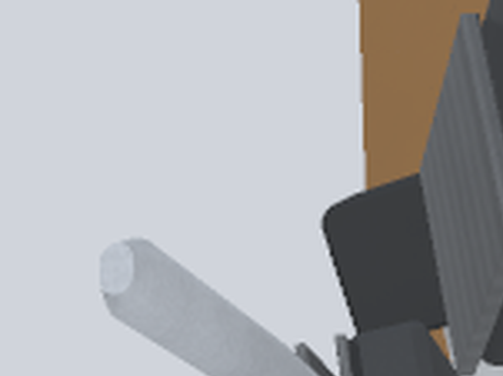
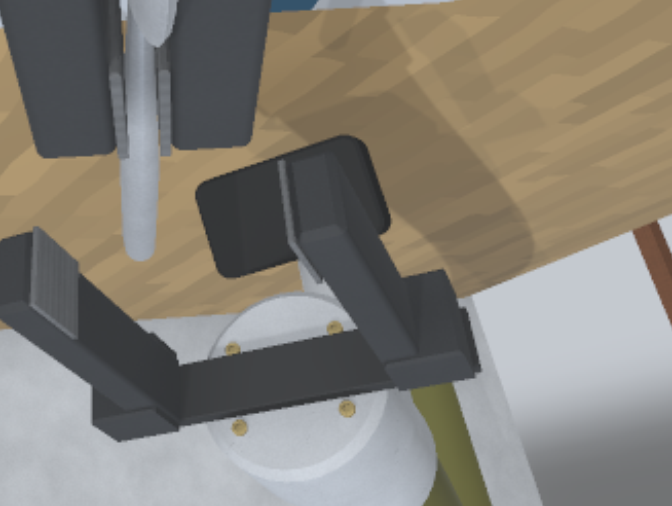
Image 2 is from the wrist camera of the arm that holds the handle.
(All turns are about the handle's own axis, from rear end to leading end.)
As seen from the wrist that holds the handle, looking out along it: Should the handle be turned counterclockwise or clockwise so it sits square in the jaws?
clockwise

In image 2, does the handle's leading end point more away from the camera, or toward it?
away
